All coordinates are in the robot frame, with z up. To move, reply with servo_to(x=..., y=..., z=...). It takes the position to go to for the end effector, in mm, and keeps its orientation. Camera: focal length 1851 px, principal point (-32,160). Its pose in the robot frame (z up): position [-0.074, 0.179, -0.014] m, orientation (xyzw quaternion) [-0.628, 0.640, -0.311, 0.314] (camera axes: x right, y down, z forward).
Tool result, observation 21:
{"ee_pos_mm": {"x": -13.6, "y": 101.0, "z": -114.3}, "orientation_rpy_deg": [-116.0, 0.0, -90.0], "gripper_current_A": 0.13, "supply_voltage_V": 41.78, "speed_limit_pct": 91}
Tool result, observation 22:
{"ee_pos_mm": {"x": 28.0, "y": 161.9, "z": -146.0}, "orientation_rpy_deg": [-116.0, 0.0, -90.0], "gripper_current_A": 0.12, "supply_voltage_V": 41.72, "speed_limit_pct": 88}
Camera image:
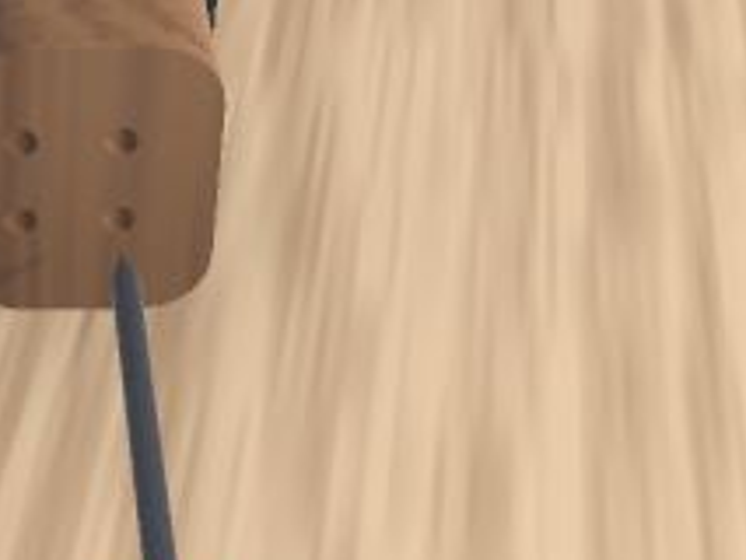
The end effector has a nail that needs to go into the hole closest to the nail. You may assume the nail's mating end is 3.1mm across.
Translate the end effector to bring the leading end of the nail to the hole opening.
servo_to(x=32.7, y=161.9, z=-144.9)

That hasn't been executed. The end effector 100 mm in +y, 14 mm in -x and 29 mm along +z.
servo_to(x=14.0, y=261.9, z=-117.0)

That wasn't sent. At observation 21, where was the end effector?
{"x": -13.6, "y": 101.0, "z": -114.3}
